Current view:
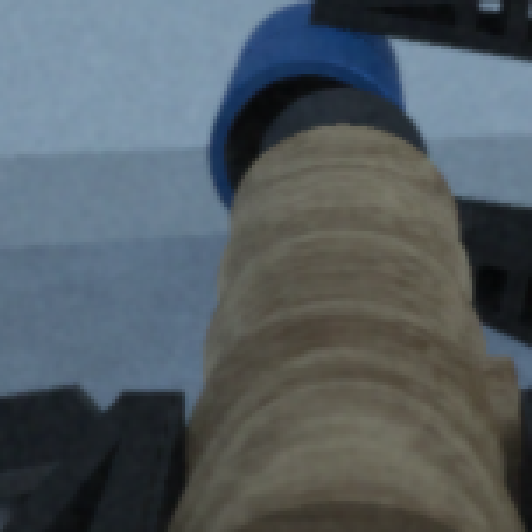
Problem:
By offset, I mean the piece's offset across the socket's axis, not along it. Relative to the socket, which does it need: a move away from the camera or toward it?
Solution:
away
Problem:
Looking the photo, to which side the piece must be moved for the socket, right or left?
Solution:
Left
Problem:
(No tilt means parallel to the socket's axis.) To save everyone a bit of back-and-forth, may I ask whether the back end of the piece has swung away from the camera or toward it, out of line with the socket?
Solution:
Away
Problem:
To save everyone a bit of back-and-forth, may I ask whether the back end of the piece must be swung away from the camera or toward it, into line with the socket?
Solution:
Toward
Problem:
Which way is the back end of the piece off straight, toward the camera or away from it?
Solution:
Away from the camera, by 4.6°.
